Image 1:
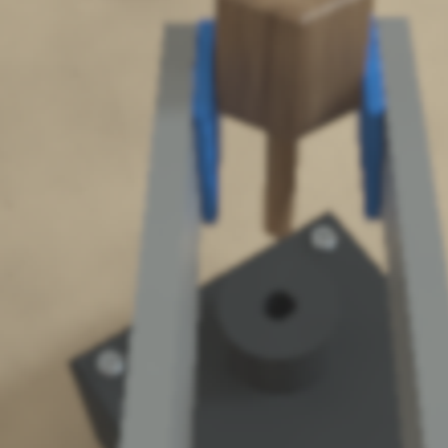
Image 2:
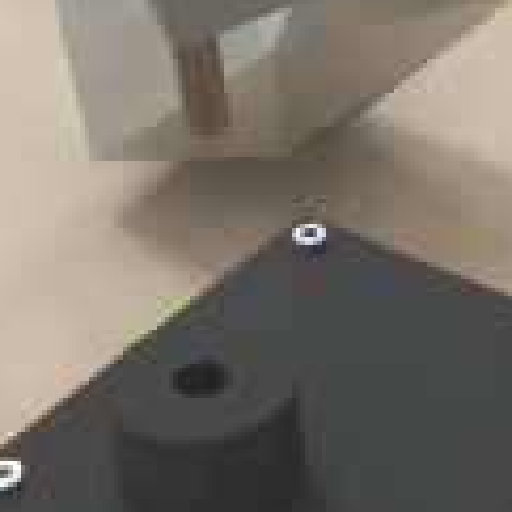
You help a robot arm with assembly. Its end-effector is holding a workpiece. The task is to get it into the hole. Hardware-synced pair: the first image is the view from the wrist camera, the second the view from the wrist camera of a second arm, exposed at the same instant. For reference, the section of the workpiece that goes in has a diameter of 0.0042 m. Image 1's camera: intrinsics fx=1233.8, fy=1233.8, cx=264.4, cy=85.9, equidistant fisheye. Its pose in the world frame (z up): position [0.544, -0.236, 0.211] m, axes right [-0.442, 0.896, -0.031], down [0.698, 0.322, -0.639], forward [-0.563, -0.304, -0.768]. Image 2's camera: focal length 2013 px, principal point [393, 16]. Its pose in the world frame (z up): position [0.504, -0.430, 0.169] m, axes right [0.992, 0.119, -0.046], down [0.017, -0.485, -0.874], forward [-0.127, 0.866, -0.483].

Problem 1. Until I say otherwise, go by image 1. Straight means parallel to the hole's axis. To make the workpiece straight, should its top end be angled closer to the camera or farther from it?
It should be angled closer to the camera.
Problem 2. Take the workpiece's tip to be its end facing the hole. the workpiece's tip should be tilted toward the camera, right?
no
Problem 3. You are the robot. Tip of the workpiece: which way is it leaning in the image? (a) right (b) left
b
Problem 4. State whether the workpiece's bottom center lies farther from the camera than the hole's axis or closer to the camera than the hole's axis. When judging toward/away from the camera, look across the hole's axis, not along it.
Closer
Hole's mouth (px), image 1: [278, 304]
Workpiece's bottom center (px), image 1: [277, 226]
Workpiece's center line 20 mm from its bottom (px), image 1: [283, 129]
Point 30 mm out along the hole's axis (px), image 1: [273, 193]
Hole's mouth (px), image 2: [200, 377]
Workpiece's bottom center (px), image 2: [209, 127]
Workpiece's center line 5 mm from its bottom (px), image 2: [201, 79]
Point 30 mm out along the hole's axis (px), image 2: [169, 113]
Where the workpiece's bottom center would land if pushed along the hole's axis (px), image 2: [234, 365]
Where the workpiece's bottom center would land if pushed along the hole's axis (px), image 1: [281, 325]
